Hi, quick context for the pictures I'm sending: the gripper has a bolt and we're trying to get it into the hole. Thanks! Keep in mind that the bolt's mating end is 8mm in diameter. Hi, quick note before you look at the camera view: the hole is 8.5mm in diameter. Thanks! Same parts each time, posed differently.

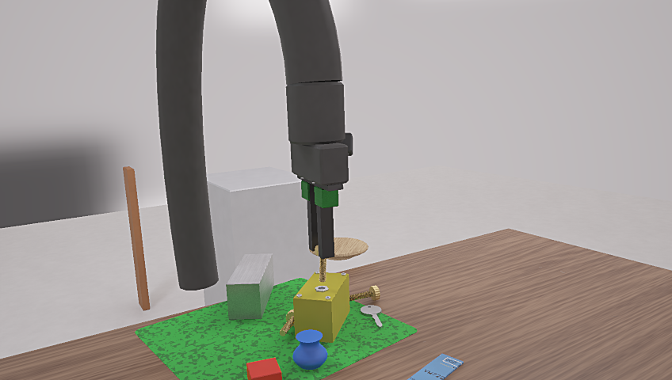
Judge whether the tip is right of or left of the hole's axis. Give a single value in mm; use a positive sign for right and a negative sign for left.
1

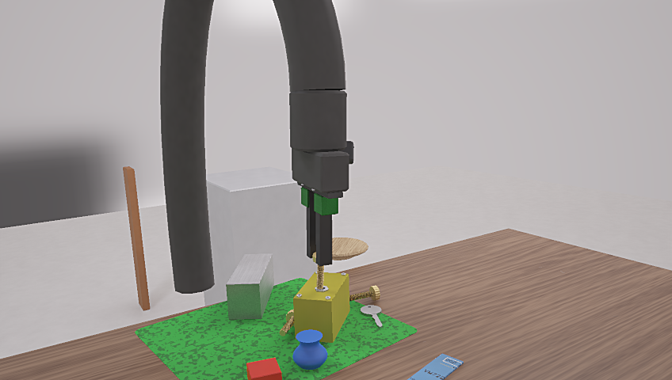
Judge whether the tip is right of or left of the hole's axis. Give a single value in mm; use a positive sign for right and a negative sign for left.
-2

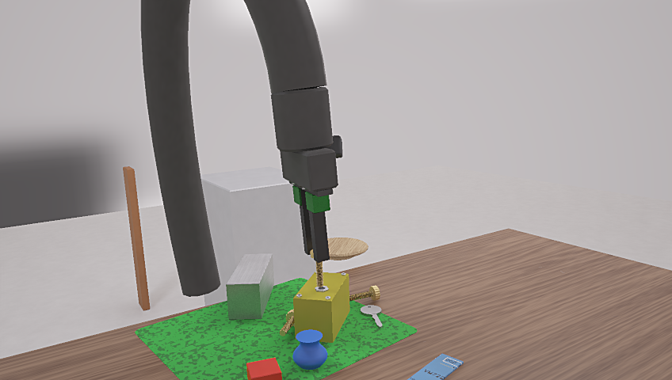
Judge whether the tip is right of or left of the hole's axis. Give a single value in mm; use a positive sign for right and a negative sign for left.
-2

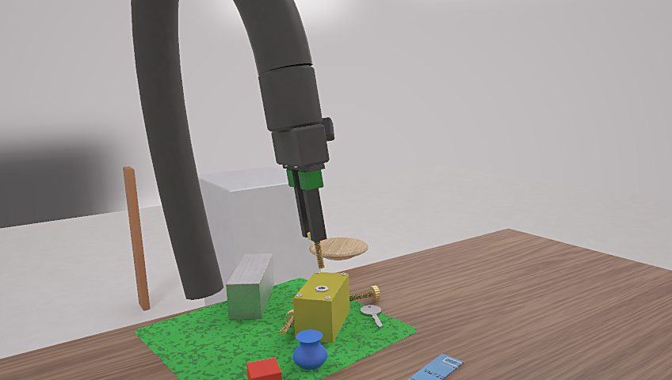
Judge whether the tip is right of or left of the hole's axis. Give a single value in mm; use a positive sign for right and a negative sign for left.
1

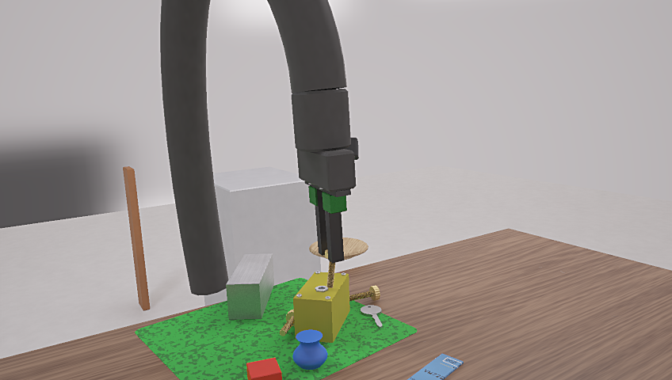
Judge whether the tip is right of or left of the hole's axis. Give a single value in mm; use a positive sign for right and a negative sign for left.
10
